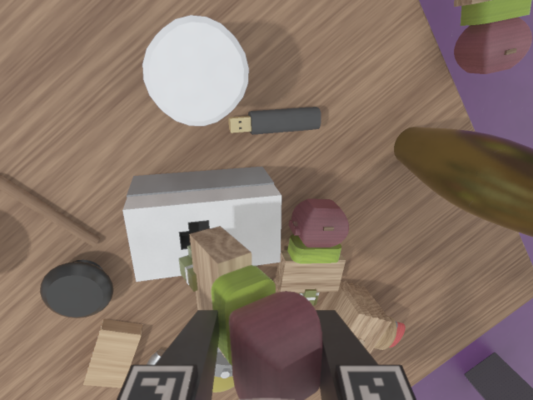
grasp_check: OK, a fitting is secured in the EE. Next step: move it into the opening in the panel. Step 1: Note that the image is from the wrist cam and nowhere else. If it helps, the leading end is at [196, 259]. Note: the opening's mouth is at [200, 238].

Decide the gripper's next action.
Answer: Tilt the fitting's back end 20 degrees to the left, pivoting on its leading end. Shift the fitting 2.6 mm to the right and 3.2 mm nearer to the camera. Then slide it straight in.
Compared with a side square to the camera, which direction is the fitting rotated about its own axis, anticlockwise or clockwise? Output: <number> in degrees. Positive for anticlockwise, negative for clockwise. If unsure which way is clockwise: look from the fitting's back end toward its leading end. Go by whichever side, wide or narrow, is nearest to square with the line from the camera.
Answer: -28
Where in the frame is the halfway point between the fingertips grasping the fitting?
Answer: [266, 319]
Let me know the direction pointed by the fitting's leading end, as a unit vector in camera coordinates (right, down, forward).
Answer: [-0.55, -0.32, 0.78]
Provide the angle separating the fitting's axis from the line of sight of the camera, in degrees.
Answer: 37
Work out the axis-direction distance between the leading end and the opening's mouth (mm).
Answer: 13.7
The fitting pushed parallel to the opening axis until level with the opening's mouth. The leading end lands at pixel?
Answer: [195, 244]
